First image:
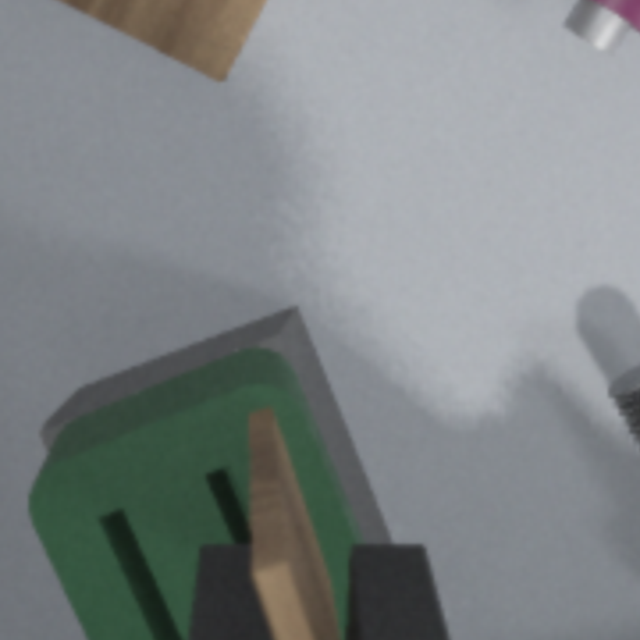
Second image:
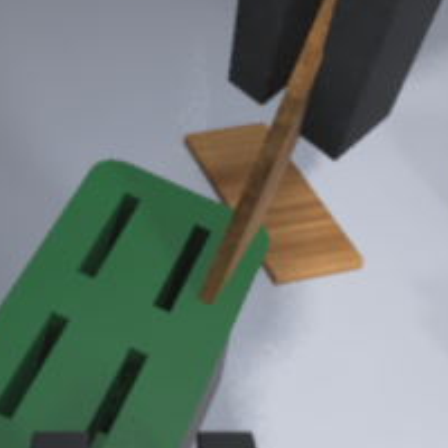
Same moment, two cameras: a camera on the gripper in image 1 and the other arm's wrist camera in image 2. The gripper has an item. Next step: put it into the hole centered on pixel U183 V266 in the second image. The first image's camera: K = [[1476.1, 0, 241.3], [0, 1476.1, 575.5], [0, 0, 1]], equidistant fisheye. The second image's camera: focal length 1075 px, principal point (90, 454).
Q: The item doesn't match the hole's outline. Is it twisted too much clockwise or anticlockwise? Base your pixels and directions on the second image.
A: clockwise

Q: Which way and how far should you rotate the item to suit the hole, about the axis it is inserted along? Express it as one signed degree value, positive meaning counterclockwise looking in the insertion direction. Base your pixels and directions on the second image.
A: +4°

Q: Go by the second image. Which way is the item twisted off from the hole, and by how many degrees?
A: Clockwise, 4°

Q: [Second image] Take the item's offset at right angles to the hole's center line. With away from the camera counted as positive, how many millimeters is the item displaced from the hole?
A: 5.1 mm

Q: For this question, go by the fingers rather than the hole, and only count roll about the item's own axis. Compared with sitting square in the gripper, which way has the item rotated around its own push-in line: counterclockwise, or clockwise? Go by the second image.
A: It has rotated counterclockwise, by 19 degrees.

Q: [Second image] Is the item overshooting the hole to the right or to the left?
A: right
